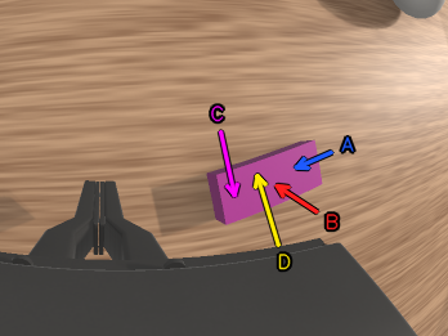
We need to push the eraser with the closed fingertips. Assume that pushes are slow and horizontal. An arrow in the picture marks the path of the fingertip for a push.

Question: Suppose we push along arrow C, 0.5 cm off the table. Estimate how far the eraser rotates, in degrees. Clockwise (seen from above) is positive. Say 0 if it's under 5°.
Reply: -39

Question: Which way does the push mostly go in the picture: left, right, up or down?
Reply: down

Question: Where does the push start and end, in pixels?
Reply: From (220, 131) to (234, 195)
